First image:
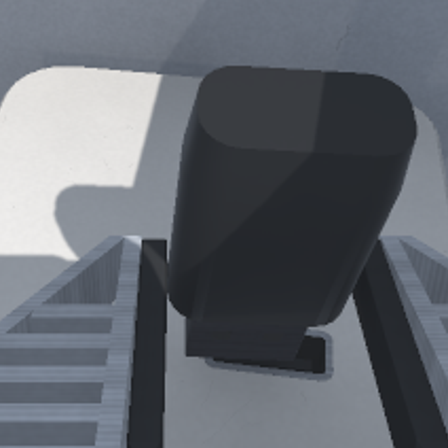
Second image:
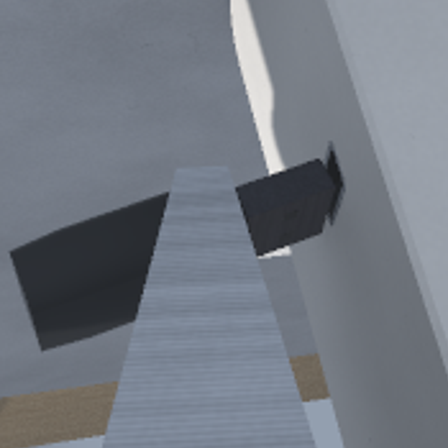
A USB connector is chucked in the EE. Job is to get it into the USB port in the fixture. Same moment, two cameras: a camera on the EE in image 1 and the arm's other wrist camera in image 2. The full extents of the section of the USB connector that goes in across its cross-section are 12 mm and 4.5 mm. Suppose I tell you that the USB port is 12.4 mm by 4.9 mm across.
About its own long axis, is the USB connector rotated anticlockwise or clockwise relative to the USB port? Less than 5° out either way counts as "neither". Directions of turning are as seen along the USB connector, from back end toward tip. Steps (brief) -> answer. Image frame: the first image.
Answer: Across its tip, its midline runs from (184, 338) to (292, 342)
Matched to the USB port, that would run from (185, 331) to (292, 349)
So it's rolled about 7° anticlockwise
Answer: Anticlockwise
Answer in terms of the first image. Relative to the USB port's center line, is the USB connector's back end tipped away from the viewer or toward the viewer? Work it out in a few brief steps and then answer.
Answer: Tip at (238, 340)
30 mm back along its center line: (287, 176)
If it were straight, that would be at (260, 128)
The difference has a component of 38.8 px toward the viewer
At about 7.8 px/mm, that's 38.8 / 7.8 = 5.0 mm
Its back end leans asin(5.0 / 30) = 10° that way, so its tip points away from the viewer
Answer: Toward
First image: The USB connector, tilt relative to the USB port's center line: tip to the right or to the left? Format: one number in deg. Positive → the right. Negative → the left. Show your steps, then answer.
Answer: Tip at (238, 340)
30 mm back along its center line: (287, 176)
If it were straight, that would be at (260, 128)
The difference has a component of 32.8 px to the right
At about 12.06 px/mm, that's 32.8 / 12.06 = 2.7 mm
Its back end leans asin(2.7 / 30) = 5° that way, so its tip points to the left
Answer: -5
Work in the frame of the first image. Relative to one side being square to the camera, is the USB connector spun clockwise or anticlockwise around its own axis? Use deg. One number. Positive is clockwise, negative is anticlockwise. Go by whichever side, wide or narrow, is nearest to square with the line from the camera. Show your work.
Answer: Across its tip, its midline runs from (184, 338) to (292, 342)
Square to the camera, that would run from (187, 323) to (291, 357)
So it's rolled about 17° anticlockwise
Answer: -17
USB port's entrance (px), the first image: (269, 349)
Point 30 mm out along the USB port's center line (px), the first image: (299, 140)
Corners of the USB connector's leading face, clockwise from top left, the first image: (184, 319), (291, 324), (294, 362), (184, 357)
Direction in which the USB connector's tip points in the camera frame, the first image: [-0.08, 0.62, 0.78]
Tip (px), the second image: (321, 196)
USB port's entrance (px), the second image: (331, 185)
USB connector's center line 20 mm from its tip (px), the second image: (172, 250)
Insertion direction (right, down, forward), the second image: [0.97, -0.20, 0.11]
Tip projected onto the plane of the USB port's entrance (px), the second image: (328, 195)
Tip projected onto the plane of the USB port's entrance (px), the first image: (238, 345)
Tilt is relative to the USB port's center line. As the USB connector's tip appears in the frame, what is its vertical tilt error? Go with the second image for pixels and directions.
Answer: Tip tilted up
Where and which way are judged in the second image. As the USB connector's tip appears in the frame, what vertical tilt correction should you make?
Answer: Tip tilted down
